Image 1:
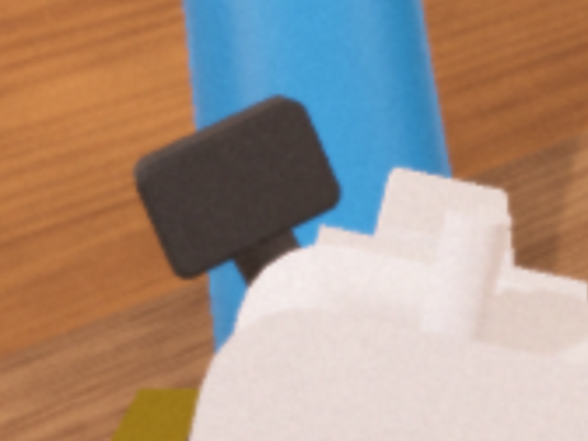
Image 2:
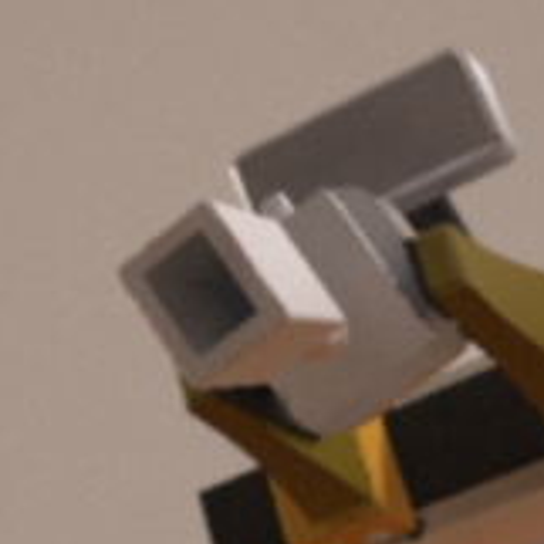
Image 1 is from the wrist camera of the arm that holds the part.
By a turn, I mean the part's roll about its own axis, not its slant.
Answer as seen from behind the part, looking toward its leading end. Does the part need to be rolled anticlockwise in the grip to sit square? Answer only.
yes
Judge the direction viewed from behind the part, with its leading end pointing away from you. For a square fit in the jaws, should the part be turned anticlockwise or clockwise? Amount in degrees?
12.7 degrees anticlockwise
